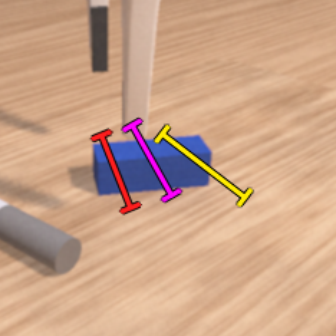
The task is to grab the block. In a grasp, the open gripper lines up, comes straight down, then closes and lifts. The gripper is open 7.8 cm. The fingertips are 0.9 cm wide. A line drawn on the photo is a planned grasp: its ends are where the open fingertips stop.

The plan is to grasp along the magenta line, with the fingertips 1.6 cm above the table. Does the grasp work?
Yes.
